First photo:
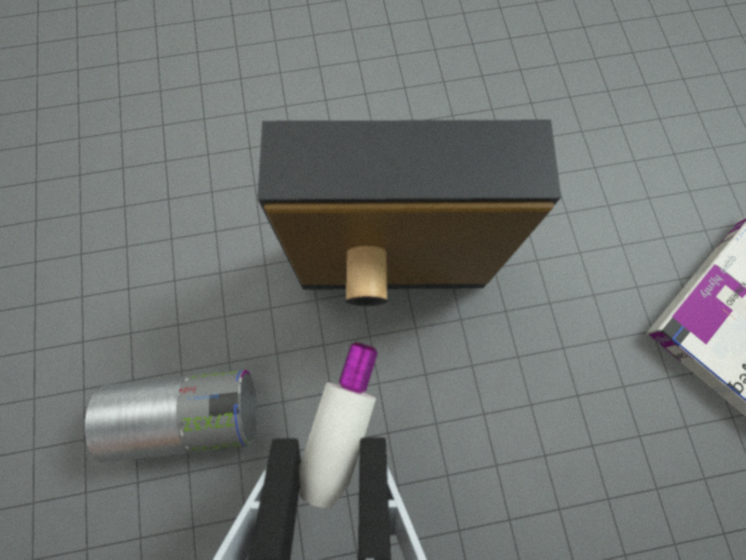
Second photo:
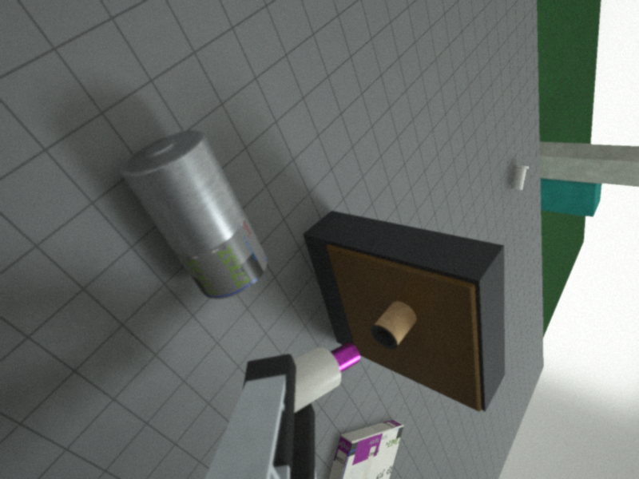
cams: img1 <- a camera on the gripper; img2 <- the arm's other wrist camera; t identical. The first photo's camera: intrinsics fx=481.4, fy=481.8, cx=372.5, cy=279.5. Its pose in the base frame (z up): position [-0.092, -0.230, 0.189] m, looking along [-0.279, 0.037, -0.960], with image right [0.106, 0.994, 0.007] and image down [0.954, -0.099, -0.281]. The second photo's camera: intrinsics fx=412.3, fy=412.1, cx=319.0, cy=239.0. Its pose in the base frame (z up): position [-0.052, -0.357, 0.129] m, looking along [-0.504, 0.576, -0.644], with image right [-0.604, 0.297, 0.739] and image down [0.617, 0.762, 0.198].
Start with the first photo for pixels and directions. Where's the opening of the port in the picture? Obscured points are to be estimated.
[366, 301]
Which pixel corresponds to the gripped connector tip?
[365, 344]
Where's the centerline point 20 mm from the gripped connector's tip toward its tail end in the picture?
[344, 410]
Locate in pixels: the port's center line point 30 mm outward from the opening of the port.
[367, 407]
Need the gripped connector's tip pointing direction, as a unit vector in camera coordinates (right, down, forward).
[0.30, -0.94, 0.15]
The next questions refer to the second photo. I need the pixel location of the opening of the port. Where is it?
[383, 337]
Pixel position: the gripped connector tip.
[354, 351]
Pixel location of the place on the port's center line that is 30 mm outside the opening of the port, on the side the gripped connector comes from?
[337, 394]
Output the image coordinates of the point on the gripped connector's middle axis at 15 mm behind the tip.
[324, 368]
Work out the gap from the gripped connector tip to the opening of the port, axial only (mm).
11.9
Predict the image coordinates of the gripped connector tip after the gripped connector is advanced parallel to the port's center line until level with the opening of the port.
[371, 331]
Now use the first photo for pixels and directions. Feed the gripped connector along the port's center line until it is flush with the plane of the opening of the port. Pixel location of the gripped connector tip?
[365, 305]
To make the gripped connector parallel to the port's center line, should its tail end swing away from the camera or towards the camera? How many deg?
8° towards
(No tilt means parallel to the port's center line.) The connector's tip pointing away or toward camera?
toward
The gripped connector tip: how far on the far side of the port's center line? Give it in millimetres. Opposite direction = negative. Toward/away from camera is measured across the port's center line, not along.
+5.9
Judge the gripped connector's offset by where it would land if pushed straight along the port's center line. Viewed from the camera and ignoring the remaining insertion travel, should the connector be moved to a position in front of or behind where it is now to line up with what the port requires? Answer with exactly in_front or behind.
in_front
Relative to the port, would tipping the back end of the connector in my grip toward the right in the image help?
Yes
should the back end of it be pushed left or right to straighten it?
right
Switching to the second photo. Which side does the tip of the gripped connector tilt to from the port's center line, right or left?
Right
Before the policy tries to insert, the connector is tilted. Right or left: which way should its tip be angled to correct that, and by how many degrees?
Left, 16 degrees
